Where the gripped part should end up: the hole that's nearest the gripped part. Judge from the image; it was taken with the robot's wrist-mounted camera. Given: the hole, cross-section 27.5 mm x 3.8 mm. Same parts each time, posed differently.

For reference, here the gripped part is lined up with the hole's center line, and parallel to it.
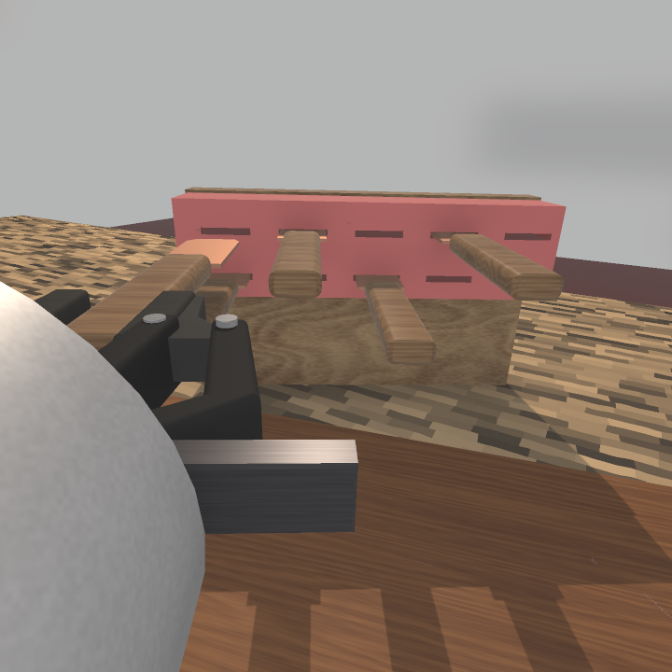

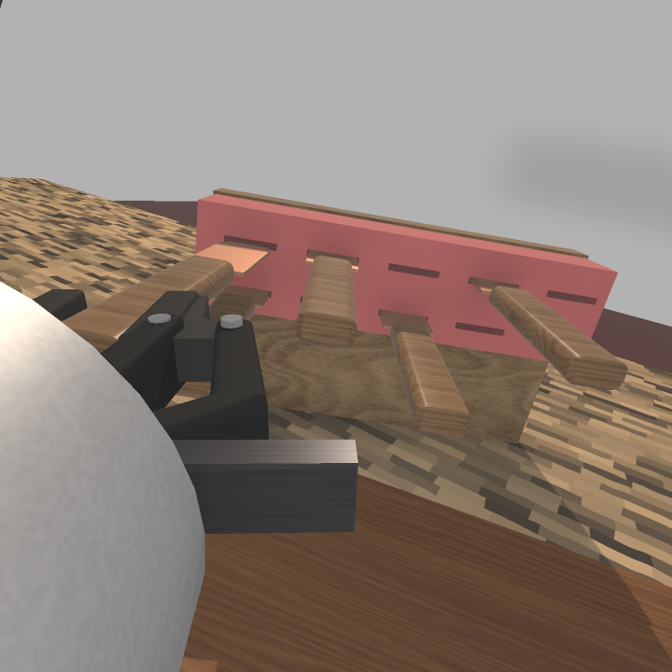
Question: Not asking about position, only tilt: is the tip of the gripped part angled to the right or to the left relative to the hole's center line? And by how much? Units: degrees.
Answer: right, 4 degrees

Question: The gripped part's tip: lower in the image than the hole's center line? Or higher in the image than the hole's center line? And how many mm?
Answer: lower, 0.3 mm

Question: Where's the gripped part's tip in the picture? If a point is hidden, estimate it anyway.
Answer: (248, 245)

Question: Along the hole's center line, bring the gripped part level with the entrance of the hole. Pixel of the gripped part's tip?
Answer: (250, 243)
